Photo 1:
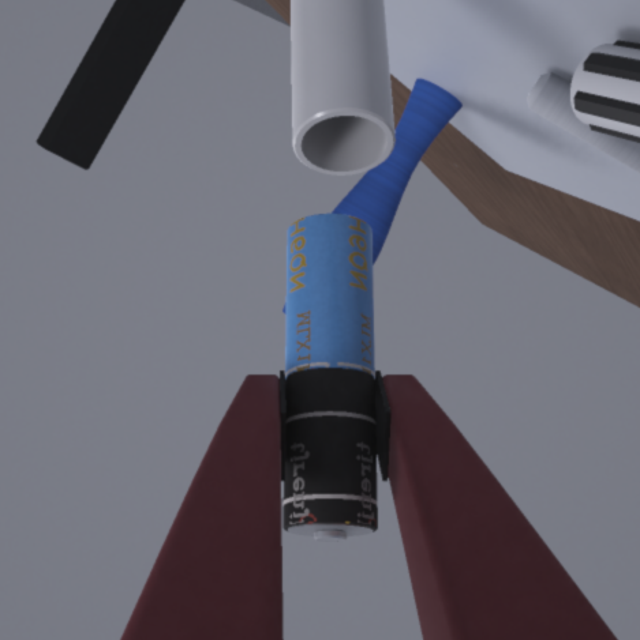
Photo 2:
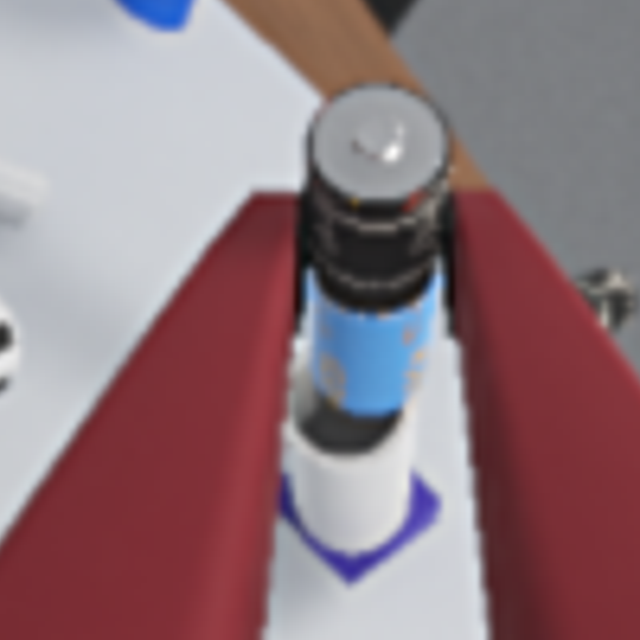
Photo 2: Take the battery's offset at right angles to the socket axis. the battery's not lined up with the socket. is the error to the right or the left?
to the right

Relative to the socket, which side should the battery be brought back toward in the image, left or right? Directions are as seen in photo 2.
Left

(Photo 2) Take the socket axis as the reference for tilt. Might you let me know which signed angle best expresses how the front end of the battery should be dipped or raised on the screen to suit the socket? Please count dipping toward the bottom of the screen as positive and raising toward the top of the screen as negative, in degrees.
-9°

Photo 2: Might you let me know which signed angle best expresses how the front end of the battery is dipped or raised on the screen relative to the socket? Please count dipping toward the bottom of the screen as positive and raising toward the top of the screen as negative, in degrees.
+9°
